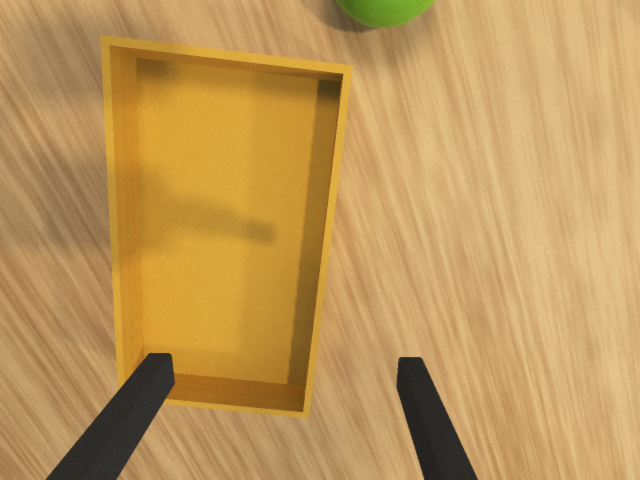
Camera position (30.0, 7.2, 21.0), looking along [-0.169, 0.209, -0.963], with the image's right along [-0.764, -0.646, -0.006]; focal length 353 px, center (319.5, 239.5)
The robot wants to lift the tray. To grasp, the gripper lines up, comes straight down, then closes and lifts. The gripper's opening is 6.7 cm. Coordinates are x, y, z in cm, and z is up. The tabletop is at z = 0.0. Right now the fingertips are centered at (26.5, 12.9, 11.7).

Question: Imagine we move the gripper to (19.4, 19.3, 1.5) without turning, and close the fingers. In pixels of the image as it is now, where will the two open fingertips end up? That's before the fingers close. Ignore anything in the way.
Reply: (274, 396) and (377, 397)

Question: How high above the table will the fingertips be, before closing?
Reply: 1.5 cm

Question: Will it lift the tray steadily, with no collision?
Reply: No
